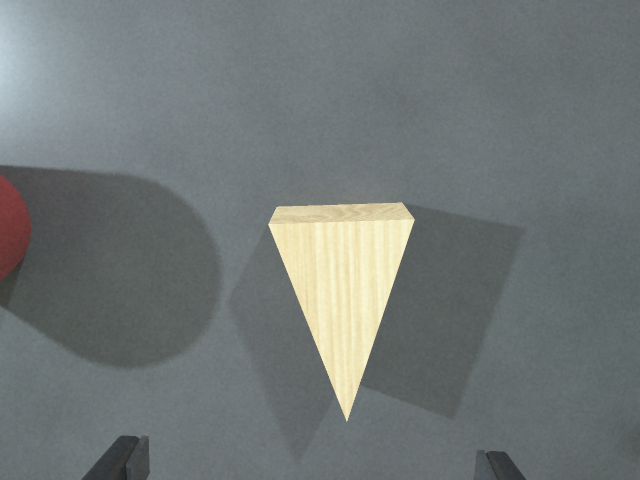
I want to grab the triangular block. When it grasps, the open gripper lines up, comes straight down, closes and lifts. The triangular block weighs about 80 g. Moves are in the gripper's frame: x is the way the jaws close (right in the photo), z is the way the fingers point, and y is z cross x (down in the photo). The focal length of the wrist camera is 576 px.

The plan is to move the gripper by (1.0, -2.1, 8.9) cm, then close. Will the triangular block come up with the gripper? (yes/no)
no

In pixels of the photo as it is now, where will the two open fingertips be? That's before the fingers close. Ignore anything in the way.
(231, 290) and (451, 299)

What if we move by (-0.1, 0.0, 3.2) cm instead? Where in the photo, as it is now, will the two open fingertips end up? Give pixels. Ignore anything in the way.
(175, 399) and (450, 411)

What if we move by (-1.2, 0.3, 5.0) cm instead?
(158, 380) and (410, 391)
